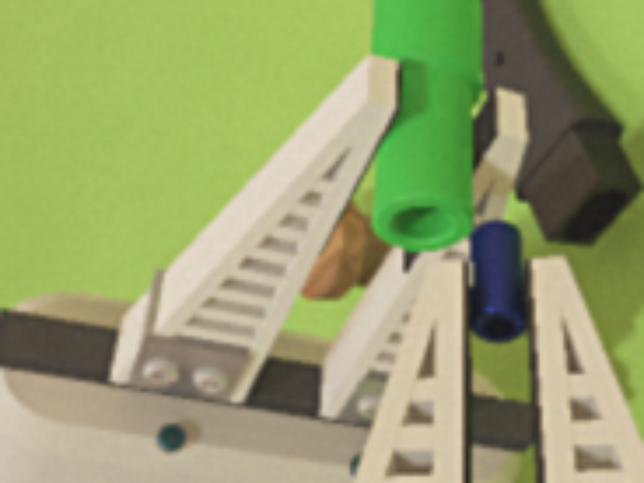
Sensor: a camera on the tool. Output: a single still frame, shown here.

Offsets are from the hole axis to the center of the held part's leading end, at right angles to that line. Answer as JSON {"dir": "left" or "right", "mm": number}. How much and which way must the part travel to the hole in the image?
{"dir": "left", "mm": 9.1}

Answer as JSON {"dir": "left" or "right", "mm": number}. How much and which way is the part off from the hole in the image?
{"dir": "right", "mm": 9.1}

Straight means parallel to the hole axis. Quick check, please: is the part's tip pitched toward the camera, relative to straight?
No

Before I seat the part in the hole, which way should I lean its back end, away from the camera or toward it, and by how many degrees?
Away from the camera, by 9.0 degrees.
